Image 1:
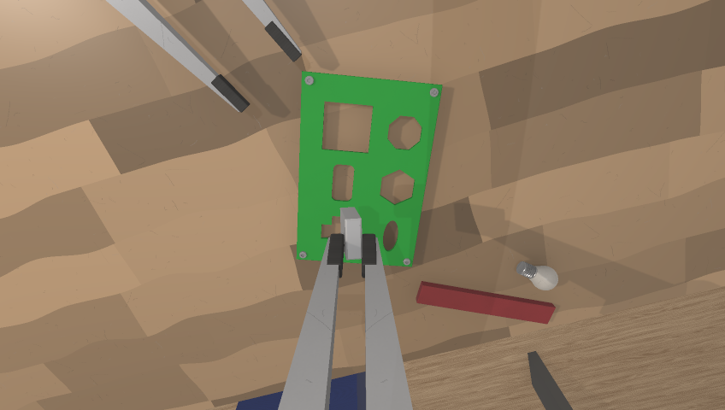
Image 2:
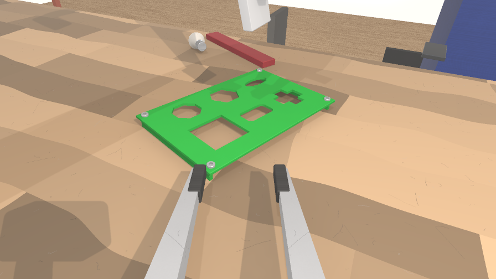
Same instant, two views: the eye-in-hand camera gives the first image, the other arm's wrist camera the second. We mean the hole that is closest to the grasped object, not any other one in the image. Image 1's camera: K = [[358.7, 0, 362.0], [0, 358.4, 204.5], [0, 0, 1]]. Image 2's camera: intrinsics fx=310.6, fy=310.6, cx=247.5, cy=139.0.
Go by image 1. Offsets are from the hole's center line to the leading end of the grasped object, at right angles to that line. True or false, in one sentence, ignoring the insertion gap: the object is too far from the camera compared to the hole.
True, it is too far from the camera.
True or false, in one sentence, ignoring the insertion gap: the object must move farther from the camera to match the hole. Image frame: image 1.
False, it must not move farther from the camera.
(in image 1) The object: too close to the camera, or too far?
Too far
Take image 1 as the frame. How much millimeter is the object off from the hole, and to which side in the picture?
5 mm to the right
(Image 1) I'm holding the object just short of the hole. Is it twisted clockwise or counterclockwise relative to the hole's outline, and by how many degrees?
Counterclockwise, 5 degrees.
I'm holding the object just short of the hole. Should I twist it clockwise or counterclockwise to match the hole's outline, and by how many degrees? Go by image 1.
Clockwise, 5 degrees.
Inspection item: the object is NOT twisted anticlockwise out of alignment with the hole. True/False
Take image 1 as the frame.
False
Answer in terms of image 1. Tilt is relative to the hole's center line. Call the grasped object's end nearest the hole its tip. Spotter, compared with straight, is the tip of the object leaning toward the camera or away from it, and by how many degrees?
Away from the camera, 9°
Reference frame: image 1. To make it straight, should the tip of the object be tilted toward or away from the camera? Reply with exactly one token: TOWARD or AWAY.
TOWARD
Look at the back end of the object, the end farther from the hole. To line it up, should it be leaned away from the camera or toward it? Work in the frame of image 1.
Away
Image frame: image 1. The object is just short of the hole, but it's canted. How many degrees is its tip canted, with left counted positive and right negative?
+7°
